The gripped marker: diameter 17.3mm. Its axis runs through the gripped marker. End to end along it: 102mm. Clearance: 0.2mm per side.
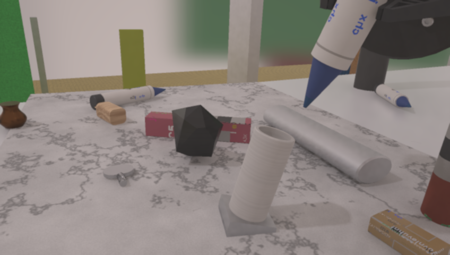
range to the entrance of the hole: 16.6 cm
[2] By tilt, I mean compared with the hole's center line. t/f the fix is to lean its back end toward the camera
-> false
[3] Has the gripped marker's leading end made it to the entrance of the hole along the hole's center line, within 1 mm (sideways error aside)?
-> no
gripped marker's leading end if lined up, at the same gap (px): x=287, y=99
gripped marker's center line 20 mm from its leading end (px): x=324, y=69
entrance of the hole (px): x=275, y=133
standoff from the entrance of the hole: 18.7 mm
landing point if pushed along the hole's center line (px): x=291, y=142
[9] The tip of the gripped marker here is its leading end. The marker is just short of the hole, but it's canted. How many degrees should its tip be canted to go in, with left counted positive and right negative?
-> -7°
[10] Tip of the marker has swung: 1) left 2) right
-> 1
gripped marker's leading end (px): x=304, y=107
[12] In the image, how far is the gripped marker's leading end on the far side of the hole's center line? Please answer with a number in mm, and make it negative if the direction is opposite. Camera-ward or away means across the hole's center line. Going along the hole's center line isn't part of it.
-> -6.2
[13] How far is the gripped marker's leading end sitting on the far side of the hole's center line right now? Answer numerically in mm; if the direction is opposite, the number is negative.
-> -6.2
